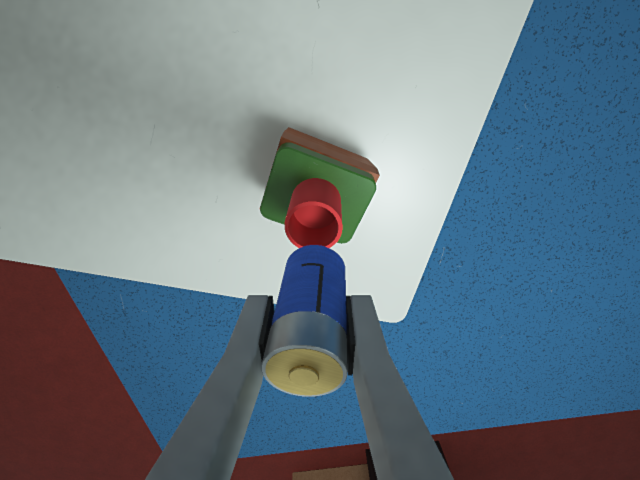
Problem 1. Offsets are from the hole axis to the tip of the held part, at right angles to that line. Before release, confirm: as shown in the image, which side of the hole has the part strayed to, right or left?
Right
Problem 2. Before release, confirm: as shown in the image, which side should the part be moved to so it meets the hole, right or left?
Left
